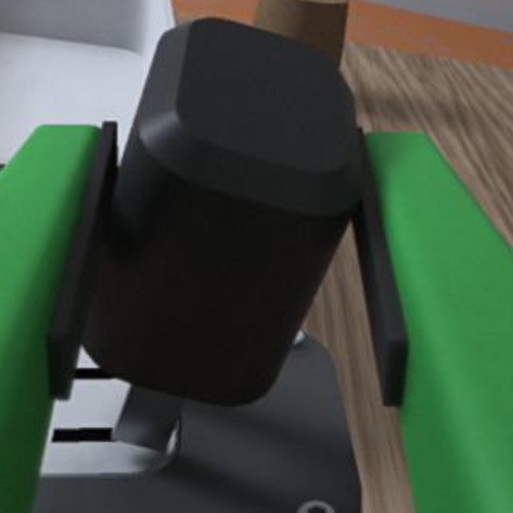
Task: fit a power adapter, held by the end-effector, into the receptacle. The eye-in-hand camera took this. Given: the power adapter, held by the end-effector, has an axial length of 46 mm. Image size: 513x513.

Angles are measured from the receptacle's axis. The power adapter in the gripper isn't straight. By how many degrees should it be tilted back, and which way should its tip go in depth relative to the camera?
16°, tip toward the camera
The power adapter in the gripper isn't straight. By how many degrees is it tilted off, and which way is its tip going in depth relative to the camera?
16°, tip away from the camera
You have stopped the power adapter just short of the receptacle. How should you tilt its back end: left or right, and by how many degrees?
Left, 15°
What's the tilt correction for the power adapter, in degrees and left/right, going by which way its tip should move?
15° right
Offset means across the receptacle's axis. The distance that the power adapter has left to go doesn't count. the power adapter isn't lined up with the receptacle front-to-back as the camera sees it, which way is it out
forward, toward the camera
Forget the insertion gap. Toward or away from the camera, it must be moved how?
Away from the camera
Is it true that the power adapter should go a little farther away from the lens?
Yes
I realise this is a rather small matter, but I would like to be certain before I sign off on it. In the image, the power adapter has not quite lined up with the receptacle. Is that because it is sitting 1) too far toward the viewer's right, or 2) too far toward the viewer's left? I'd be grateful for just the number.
1
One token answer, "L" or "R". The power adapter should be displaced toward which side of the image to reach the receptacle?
L
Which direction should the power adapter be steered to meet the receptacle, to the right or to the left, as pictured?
It should be steered to the left.
